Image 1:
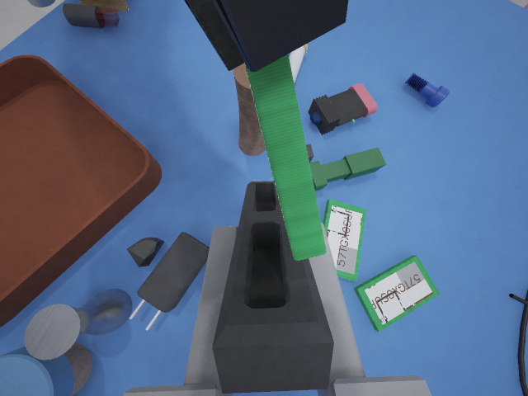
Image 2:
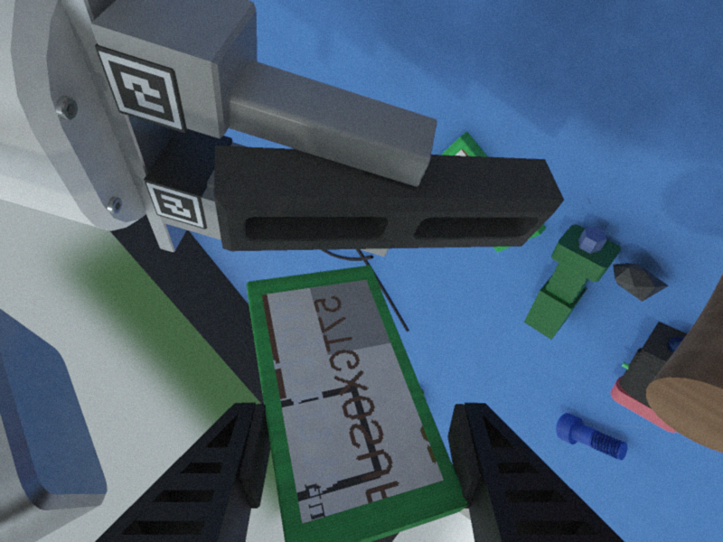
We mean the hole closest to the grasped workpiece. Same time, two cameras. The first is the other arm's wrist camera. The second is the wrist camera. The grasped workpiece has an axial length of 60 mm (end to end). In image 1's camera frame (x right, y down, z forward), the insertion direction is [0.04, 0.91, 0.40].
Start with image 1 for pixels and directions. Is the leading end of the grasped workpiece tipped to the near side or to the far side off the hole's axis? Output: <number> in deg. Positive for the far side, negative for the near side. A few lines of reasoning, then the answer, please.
If it were straight, the grasped workpiece would be seen about 61° from end-on
It's seen about 66° from end-on
Its back end leans 66 - 61 = 5° to the far side, so its leading end points to the near side
Answer: -5
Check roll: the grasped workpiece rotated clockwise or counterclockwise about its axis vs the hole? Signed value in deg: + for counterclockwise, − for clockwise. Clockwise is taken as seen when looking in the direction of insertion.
1
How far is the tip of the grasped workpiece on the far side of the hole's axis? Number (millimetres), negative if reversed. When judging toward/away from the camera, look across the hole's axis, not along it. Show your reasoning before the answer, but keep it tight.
Image 1: leading end at (297, 223), hole at (265, 252)
Image 2: leading end at (311, 280), hole at (318, 229)
Let g be the gap along the axis, d the offset away from image 1's camera, and s the offset to the right in image 1
s ≈ 8.8 mm
In image 1 it looks 6.9 mm out along the axis: 0.8 g + 0.6 d - 0.05 s = 6.9
In image 2 it looks -3.5 mm across the axis (right is positive): 0.97 d - 0.24 s = -3.5
Solving: g = 10.2 mm, d = -1.4 mm
Answer: -1.4
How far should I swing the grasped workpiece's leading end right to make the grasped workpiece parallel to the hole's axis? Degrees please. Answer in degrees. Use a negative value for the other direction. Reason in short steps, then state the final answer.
Leading end at (297, 223)
30 mm back along its center line: (268, 100)
If it were straight, that would be at (300, 93)
The difference has a component of 31.1 px left
At about 4.78 px/mm, that's 31.1 / 4.78 = 6.5 mm
Its back end leans asin(6.5 / 30) = 13° that way, so its leading end points right
Answer: -13
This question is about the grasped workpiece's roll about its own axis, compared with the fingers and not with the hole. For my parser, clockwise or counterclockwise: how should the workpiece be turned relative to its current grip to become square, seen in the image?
counterclockwise
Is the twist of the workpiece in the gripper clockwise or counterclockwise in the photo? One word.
clockwise
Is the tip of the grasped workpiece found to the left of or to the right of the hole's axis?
right
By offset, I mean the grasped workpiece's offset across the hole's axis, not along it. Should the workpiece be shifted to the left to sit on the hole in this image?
Yes
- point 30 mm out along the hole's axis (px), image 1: (260, 145)
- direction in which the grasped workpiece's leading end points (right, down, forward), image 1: [0.25, 0.92, 0.30]
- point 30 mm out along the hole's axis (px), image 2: (331, 339)
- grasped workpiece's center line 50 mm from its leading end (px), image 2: (366, 478)
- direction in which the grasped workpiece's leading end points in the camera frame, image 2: [-0.28, -0.74, 0.61]
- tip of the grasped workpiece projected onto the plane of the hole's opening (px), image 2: (307, 247)
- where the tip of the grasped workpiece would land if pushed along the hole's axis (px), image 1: (296, 255)
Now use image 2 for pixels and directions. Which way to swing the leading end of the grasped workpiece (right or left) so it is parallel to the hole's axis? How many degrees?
right, 8°
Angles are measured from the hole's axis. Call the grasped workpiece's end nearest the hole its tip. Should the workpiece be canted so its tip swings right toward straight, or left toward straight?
Right
